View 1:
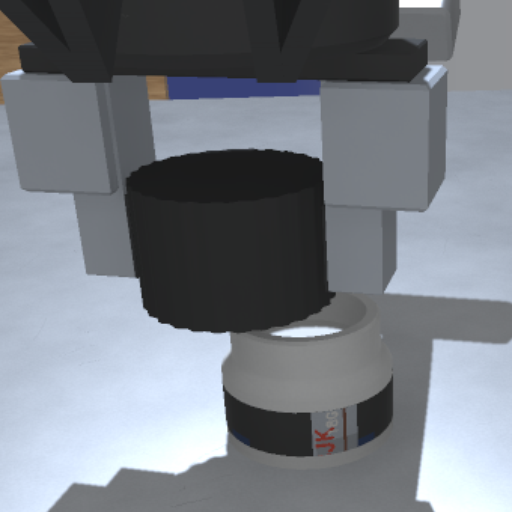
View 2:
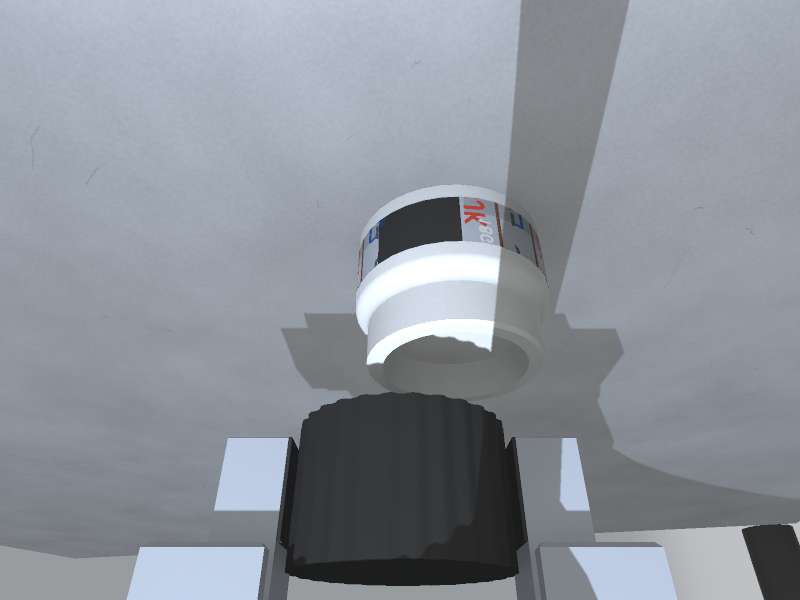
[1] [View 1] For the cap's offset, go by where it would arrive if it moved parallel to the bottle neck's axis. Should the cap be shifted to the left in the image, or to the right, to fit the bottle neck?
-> It should be shifted to the right.

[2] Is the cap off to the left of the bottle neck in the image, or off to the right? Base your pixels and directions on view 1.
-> It's off to the left.

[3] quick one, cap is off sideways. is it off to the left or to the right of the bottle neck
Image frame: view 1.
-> to the left

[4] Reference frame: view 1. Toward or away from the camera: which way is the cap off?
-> Toward the camera

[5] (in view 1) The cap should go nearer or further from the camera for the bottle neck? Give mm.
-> Further, 9.8 mm.
